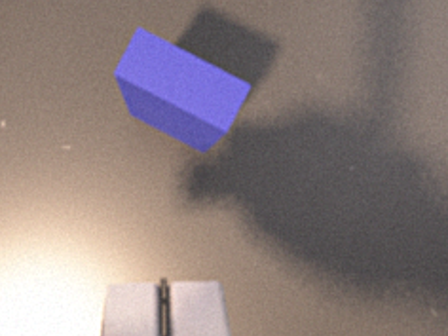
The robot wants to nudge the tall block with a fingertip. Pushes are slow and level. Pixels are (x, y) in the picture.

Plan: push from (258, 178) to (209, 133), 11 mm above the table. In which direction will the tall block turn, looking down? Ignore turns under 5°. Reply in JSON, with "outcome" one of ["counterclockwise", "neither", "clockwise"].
{"outcome": "neither"}
